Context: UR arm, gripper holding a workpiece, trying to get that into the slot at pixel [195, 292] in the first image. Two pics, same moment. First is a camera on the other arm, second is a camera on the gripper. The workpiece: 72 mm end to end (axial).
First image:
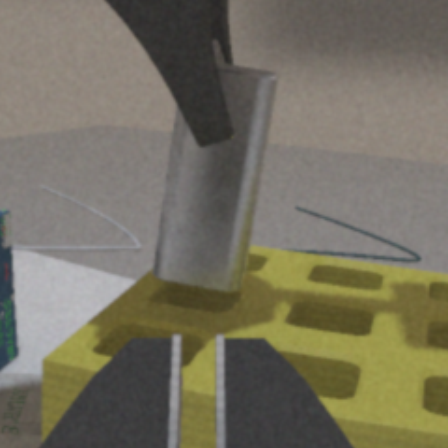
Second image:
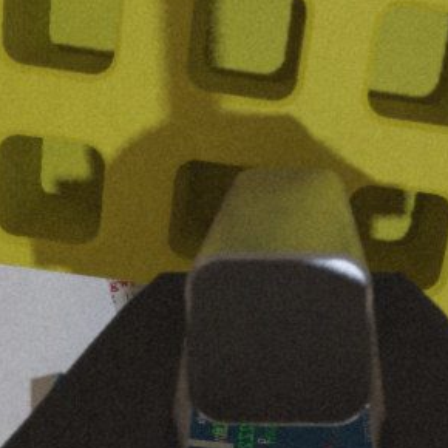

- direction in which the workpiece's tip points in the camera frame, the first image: [-0.15, 0.96, 0.22]
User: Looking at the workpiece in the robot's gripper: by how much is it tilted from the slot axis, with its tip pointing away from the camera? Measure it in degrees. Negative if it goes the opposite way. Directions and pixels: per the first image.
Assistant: 0
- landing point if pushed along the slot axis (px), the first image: (196, 310)
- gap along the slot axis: 13.6 mm
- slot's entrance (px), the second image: (223, 217)
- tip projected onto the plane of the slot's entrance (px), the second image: (288, 207)
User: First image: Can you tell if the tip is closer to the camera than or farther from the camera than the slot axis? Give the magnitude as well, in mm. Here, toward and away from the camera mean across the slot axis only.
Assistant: 19.4 mm closer
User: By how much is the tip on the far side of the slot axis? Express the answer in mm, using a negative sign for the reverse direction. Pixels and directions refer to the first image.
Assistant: -19.4
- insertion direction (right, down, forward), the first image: [-0.08, 0.97, 0.22]
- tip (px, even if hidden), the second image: (288, 223)
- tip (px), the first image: (199, 274)
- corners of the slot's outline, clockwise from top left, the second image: (175, 158), (283, 174), (268, 273), (164, 259)
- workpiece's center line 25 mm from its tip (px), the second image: (285, 252)
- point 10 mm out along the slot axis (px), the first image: (197, 266)
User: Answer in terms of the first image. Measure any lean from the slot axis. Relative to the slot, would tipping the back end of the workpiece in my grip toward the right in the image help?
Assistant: No
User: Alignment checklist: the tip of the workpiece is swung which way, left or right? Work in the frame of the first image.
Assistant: left
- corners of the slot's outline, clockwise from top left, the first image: (142, 298), (169, 274), (245, 286), (225, 312)
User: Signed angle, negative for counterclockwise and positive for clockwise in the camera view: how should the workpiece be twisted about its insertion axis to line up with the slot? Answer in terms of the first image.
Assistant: 8°
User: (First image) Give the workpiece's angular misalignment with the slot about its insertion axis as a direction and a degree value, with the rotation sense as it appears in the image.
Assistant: anticlockwise 8 deg
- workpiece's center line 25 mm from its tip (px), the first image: (210, 205)
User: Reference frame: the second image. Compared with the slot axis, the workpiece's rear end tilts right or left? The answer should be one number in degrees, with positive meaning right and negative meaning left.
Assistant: -1
